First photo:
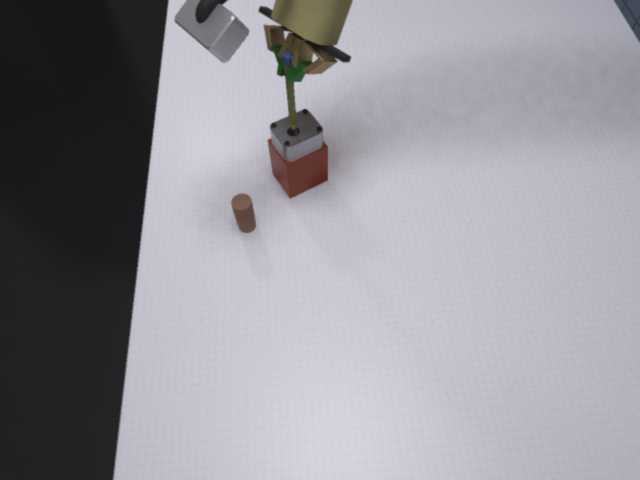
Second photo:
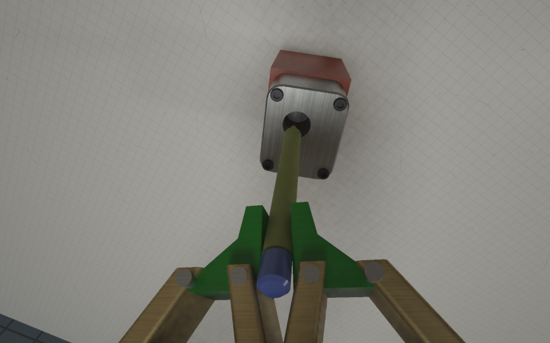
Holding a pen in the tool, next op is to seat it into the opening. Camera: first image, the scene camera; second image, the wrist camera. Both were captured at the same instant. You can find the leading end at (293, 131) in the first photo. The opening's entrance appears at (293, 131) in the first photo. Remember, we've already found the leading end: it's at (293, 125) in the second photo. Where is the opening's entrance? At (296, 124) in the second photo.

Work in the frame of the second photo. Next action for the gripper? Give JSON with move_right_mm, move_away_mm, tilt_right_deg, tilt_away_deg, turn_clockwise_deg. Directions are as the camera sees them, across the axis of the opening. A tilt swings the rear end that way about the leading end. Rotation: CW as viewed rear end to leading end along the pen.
{"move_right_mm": 1.4, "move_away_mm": 0.2, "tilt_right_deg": 0, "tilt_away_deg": 0, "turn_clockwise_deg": 0}
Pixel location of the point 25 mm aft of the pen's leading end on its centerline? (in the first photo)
(292, 115)
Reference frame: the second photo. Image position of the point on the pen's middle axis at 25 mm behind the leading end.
(291, 145)
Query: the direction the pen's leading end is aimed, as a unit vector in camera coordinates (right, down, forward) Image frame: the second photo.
[0.10, -0.50, 0.86]
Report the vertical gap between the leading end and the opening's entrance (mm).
2
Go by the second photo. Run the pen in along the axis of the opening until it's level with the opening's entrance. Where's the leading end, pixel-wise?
(294, 124)
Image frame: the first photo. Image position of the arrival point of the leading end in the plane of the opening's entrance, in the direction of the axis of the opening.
(293, 132)
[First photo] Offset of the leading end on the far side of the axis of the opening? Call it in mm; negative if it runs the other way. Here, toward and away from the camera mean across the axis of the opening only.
-1
